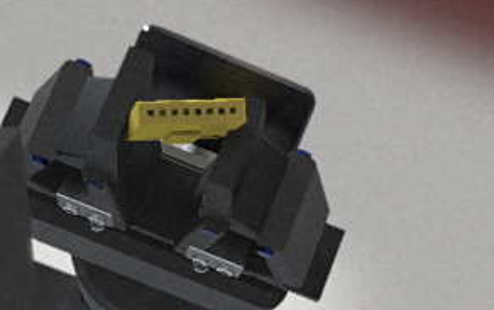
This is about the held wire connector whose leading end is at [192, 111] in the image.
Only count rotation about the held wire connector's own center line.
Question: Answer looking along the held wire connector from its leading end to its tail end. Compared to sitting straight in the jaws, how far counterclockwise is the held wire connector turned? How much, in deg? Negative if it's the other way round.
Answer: 26

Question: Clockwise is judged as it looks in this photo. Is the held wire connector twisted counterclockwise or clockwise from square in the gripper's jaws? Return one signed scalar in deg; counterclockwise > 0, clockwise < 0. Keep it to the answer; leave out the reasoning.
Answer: 26

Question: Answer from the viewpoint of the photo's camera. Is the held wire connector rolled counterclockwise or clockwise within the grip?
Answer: counterclockwise

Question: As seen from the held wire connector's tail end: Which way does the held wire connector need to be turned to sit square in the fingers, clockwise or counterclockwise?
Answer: counterclockwise
